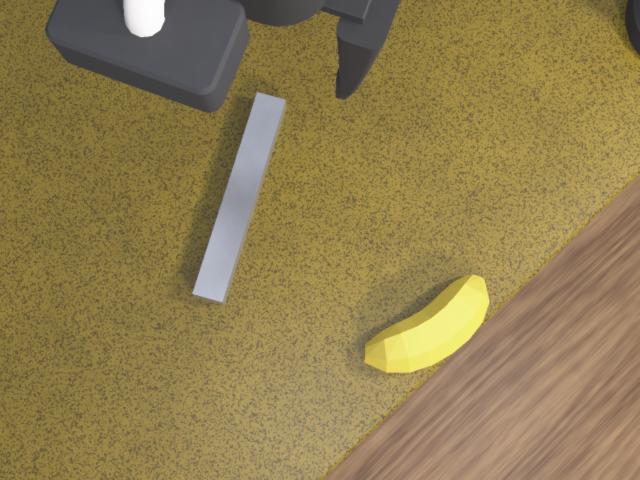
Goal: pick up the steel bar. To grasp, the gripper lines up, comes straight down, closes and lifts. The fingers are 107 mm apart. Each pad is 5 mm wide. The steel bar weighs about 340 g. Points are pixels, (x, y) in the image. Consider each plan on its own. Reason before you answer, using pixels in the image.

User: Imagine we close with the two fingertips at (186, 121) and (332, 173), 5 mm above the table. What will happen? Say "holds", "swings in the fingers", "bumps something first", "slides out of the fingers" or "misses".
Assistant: Way in: clear.
The fingers overlap it by 9 mm from their tips.
Width at the pads: 20 mm
Once gripped, the pads press on it head-on.
Weight: about 340 g
Center of mass: (241, 197), 38 mm horizontally from the middle of where it's gripped
The pads can hold that.
Answer: holds

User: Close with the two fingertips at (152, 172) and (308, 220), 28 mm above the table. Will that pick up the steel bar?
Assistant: Way in: clear.
Between the pads: nothing. They close 13 mm short of it.
Answer: No

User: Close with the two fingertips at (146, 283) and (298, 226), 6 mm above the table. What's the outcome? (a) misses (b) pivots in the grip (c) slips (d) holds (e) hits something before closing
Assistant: Way in: clear.
The fingers overlap it by 9 mm from their tips.
Width at the pads: 28 mm
Once gripped, the pads press on it about 30° from head-on.
Weight: about 340 g
Center of mass: (241, 197), 41 mm horizontally from the middle of where it's gripped
That's more twist than the pads can resist.
Answer: b

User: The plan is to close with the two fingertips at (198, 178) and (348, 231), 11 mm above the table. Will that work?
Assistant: Way in: clear.
The fingers overlap it by 3 mm from their tips.
Width at the pads: 20 mm
Once gripped, the pads press on it head-on.
Weight: about 340 g
Center of mass: (241, 197), 2 mm horizontally from the middle of where it's gripped
The pads can hold that.
Answer: Yes

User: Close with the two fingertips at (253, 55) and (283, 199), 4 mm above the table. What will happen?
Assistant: Way in: clear.
The fingers overlap it by 11 mm from their tips.
They meet a corner or a slope.
That's too steep for friction to hold.
Answer: It slips out as the fingers close.
